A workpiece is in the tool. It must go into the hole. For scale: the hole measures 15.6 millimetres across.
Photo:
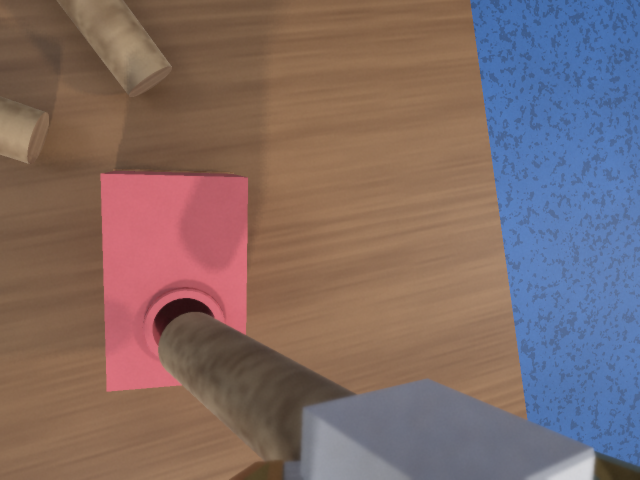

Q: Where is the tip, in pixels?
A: (191, 344)
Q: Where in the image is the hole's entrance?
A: (184, 328)
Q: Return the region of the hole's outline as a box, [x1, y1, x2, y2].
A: [152, 298, 215, 357]
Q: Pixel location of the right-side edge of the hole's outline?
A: (215, 323)
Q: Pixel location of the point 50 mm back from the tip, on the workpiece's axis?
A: (315, 432)
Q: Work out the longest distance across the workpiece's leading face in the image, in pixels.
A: 70 px
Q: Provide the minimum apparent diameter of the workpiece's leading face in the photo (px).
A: 60 px
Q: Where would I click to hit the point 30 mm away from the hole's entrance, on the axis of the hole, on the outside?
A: (189, 375)
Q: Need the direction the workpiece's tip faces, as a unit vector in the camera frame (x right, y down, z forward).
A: [-0.57, -0.09, 0.82]
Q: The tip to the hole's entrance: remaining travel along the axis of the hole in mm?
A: 14.8 mm
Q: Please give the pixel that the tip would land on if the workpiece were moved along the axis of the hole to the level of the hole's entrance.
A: (189, 324)
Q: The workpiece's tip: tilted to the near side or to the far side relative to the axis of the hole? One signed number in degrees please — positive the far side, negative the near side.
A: 1.2
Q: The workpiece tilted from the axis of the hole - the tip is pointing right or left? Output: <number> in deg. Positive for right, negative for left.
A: -18.4
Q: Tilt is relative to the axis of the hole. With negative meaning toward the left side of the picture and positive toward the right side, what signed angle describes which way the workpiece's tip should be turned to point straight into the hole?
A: +18.4°
